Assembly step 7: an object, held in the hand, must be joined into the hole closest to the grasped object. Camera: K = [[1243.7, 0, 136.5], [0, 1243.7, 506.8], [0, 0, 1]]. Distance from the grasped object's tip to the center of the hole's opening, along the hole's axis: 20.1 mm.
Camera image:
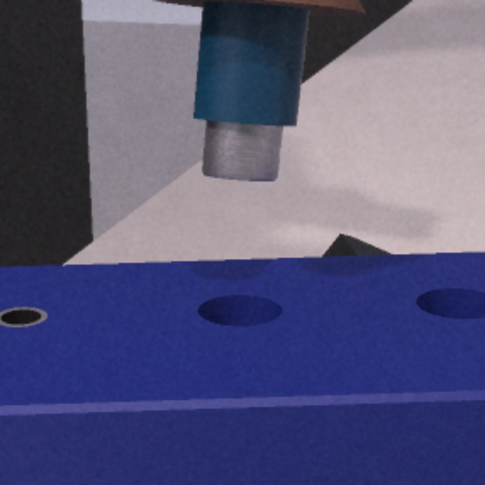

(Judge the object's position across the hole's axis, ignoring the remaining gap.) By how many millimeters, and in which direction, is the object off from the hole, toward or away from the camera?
5 mm away from the camera

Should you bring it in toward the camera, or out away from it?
In toward the camera

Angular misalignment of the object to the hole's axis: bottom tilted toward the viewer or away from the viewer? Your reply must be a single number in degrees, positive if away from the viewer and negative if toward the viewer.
-12

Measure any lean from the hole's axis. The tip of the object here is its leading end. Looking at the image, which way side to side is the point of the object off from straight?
Left

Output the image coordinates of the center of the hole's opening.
(239, 310)

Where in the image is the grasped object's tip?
(239, 177)

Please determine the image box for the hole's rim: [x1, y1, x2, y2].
[198, 295, 282, 326]

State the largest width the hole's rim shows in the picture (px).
84 px

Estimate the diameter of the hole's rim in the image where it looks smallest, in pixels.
31 px

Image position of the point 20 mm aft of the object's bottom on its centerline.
(252, 41)

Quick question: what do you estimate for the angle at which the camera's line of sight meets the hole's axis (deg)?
69°

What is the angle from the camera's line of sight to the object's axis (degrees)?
86°

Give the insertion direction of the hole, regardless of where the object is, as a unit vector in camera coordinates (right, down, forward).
[0.03, 0.86, 0.51]

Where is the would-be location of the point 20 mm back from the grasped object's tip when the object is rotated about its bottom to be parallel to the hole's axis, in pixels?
(241, 42)

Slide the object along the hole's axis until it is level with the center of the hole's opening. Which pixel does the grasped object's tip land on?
(237, 299)
